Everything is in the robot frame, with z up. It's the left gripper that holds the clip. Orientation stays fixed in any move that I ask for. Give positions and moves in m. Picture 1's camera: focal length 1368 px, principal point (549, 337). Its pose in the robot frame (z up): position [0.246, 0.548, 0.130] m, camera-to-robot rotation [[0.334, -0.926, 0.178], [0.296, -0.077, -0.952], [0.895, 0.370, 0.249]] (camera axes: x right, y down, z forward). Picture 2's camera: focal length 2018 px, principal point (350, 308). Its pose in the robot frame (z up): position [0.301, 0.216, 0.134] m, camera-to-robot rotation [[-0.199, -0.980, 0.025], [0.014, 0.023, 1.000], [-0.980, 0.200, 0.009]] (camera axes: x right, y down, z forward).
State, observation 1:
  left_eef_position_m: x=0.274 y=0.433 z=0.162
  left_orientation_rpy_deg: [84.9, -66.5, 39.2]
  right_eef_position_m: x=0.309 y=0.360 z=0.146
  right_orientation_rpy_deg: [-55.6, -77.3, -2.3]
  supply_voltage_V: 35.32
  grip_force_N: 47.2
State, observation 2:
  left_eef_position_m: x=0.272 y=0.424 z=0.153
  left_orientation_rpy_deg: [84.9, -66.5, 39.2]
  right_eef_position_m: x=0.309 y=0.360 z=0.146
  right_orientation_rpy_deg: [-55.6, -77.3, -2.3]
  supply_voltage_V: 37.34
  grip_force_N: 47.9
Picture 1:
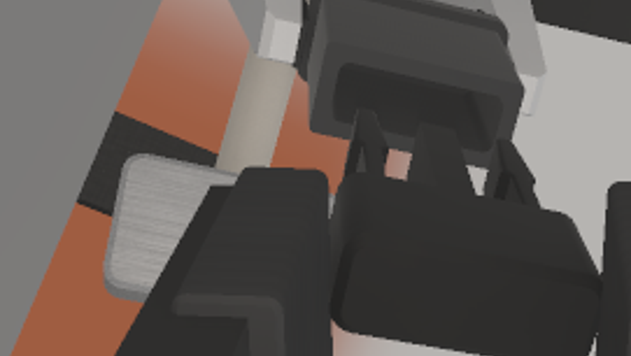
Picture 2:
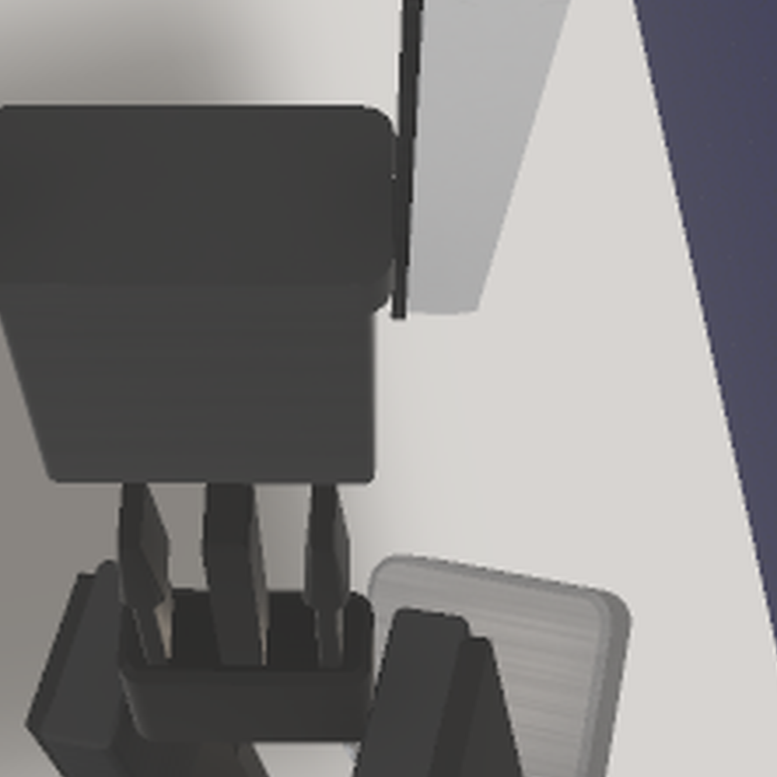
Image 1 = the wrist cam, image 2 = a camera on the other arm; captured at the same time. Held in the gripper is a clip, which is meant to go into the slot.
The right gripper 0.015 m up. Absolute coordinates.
x=0.309 y=0.360 z=0.161
